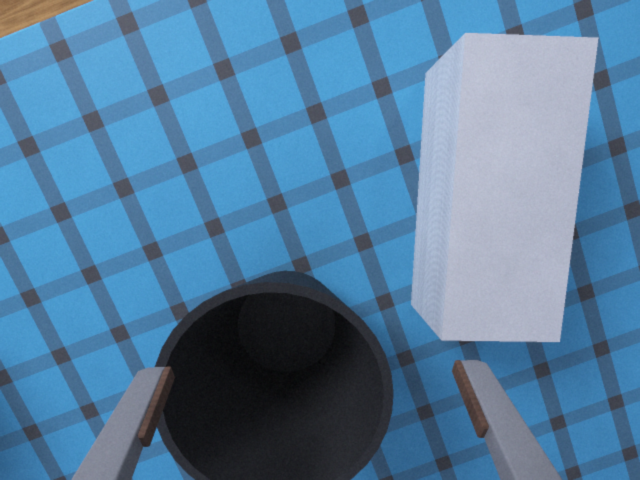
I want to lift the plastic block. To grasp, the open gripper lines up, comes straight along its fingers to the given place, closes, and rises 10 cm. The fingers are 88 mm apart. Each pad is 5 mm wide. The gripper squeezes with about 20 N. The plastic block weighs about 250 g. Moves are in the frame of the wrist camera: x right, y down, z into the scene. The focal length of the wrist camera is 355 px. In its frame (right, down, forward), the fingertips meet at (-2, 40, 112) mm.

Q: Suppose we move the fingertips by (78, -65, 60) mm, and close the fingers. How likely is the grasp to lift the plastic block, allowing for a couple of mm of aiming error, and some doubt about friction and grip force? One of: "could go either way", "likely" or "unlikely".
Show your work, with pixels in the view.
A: Open fingertips: (386, 189) and (566, 187)
Their height above the table: 13 mm
Way in: clear.
The fingers overlap it by 37 mm from their tips.
Width at the pads: 50 mm
Once gripped, the pads press on it head-on.
Weight: about 250 g
Center of mass: (487, 196)
The pads can hold that.
Answer: likely
